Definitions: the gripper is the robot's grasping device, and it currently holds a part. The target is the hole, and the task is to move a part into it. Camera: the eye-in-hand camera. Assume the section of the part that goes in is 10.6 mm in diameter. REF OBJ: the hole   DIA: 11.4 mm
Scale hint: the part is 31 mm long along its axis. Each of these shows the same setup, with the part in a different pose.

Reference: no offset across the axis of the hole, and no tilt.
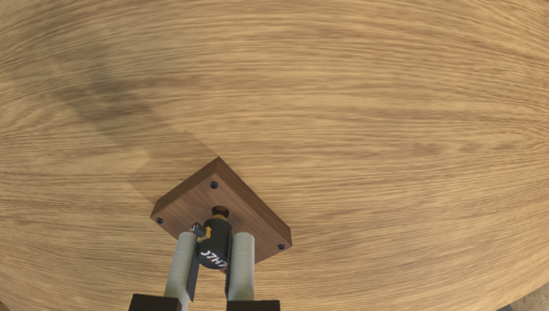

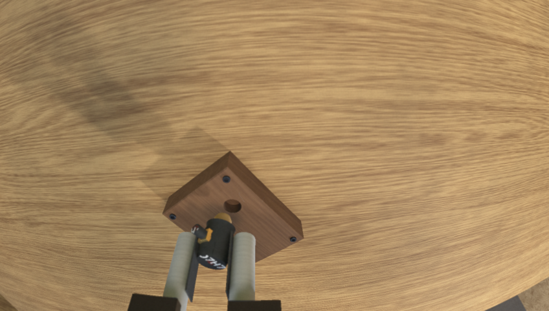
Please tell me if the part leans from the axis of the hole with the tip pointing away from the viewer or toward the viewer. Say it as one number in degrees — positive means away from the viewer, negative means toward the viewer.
-10
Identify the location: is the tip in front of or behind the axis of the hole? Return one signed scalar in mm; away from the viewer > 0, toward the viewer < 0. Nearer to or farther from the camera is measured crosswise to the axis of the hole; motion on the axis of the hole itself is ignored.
-0.8

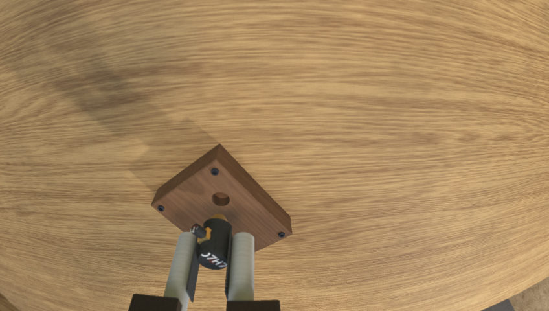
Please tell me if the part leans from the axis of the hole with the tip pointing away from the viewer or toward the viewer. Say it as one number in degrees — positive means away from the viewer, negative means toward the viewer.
-2
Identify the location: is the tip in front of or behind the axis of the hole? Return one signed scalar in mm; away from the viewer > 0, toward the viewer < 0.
4.1
